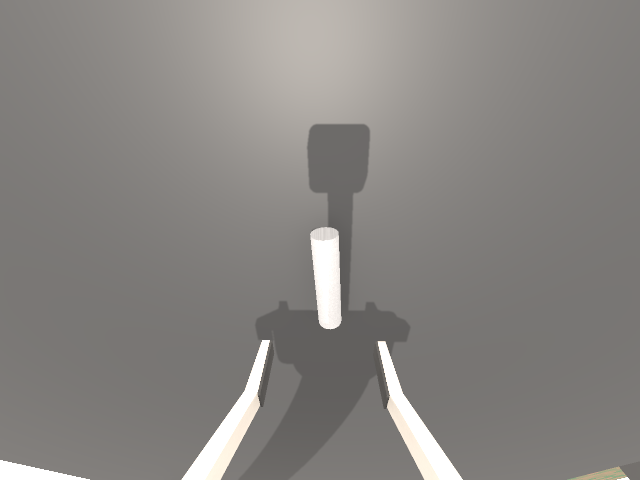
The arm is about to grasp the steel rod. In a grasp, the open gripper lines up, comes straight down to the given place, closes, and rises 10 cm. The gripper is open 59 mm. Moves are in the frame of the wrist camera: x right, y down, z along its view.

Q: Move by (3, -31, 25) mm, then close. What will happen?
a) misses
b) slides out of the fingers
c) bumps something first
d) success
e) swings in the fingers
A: d

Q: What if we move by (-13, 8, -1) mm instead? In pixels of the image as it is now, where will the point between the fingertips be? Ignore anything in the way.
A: (301, 362)

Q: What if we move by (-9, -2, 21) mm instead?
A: (309, 329)

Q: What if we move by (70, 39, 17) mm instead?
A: (429, 395)

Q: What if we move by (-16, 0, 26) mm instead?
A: (300, 330)

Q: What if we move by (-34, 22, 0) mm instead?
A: (264, 385)
